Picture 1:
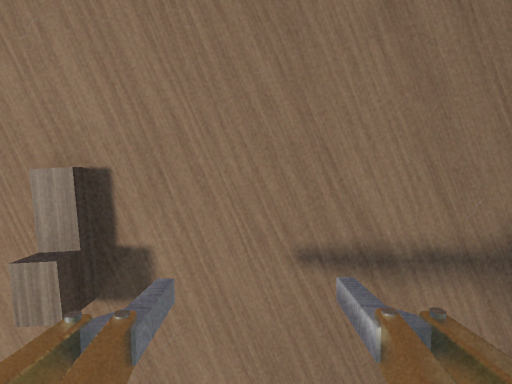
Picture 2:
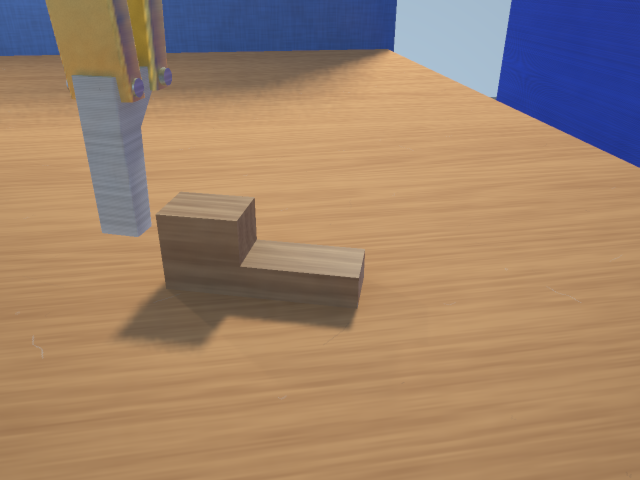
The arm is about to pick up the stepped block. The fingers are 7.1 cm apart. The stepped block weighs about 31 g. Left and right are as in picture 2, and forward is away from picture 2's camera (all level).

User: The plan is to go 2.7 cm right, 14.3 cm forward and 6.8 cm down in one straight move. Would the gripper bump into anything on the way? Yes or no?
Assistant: Yes
